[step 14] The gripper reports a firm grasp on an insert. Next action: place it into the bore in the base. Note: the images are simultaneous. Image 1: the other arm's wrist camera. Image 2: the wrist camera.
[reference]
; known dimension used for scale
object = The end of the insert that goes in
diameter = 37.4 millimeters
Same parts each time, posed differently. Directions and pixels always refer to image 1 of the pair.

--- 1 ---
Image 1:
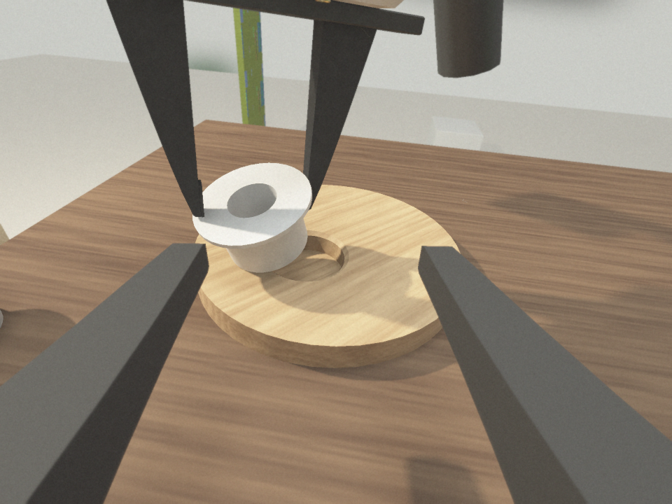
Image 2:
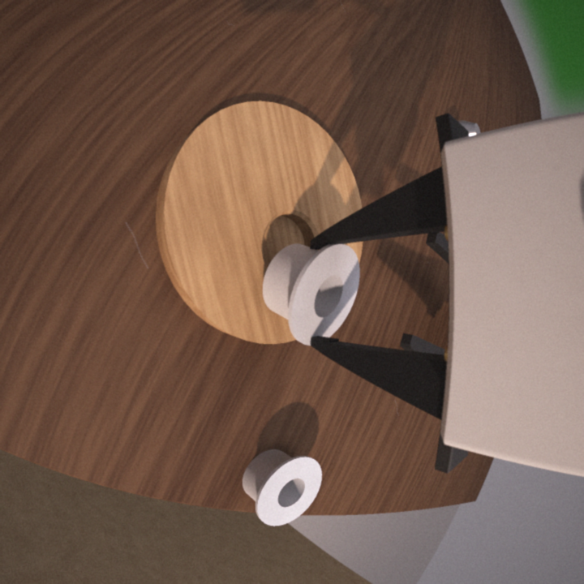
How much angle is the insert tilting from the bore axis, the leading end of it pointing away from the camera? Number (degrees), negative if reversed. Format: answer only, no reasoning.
13

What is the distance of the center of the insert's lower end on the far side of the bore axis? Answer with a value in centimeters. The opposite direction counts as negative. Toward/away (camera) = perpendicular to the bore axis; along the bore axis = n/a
0.2

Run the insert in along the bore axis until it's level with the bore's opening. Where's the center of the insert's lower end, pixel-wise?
(269, 251)

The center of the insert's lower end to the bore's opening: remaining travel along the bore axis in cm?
0.6 cm

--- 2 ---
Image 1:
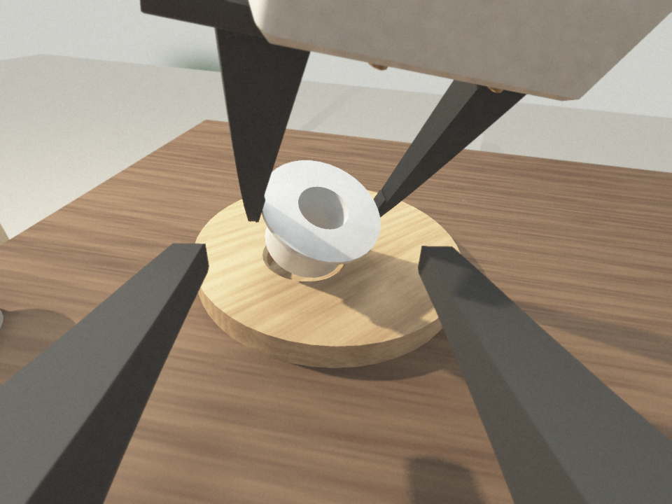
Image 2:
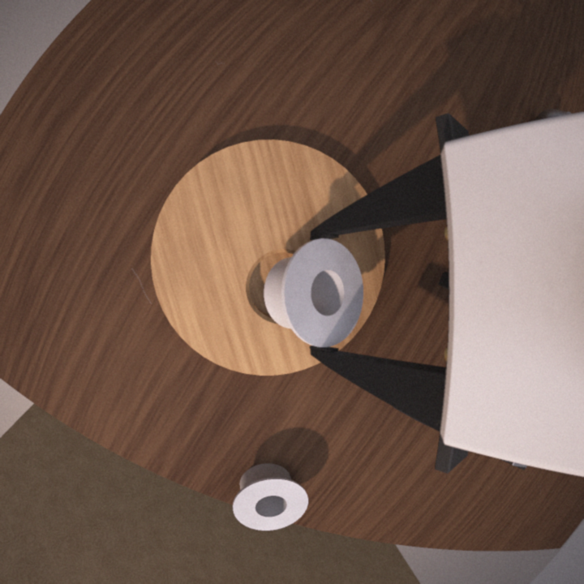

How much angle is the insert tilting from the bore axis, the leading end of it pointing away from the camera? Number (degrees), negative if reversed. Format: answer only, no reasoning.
22

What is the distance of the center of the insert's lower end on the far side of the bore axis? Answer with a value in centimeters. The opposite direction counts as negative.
-0.4

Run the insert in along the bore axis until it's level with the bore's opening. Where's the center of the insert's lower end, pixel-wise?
(305, 258)

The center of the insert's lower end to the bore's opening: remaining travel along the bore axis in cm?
1.0 cm

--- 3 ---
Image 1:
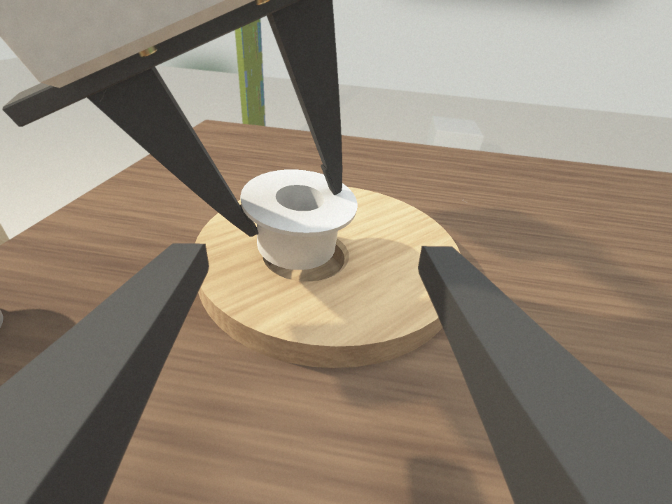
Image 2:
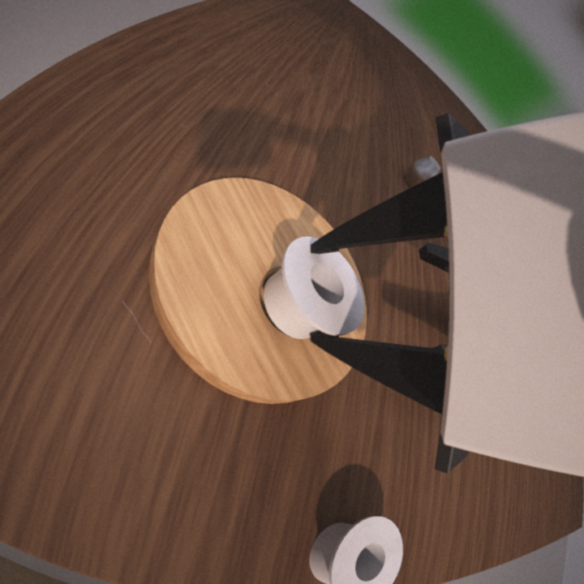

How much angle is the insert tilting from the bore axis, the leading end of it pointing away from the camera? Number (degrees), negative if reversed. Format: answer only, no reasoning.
4

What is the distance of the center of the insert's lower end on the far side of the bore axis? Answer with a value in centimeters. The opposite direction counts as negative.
0.2

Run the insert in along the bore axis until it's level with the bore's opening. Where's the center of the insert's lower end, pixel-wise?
(296, 250)

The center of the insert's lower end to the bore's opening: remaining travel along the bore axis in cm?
0.4 cm
